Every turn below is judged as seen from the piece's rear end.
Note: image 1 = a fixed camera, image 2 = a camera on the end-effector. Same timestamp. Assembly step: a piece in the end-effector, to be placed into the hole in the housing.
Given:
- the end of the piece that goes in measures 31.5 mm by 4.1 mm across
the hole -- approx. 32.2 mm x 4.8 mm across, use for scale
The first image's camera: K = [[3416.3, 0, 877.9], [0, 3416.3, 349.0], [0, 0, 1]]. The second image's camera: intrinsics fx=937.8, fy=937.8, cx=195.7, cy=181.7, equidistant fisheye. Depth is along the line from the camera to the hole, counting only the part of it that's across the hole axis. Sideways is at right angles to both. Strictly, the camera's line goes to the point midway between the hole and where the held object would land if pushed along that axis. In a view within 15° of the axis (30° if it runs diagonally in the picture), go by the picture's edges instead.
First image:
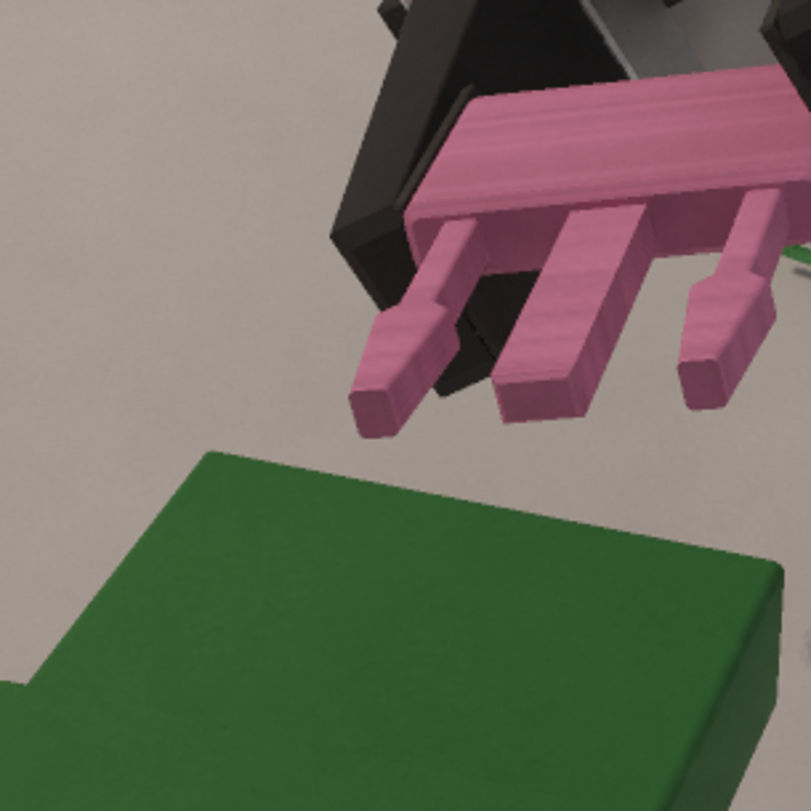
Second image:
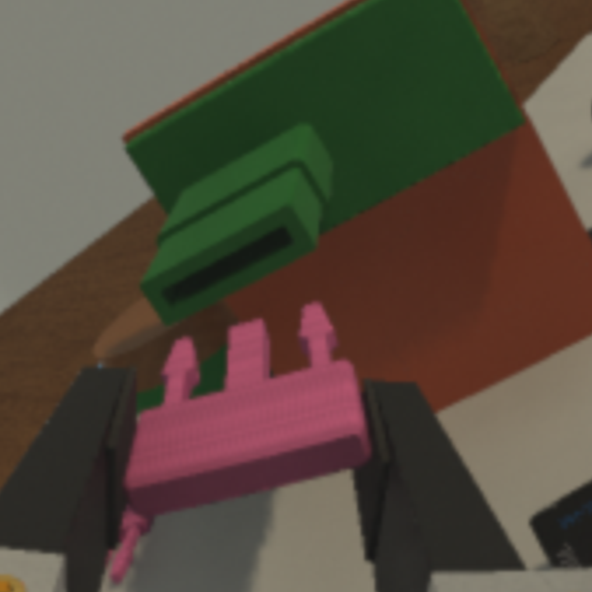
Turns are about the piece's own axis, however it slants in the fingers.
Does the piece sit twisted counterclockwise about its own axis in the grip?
Yes
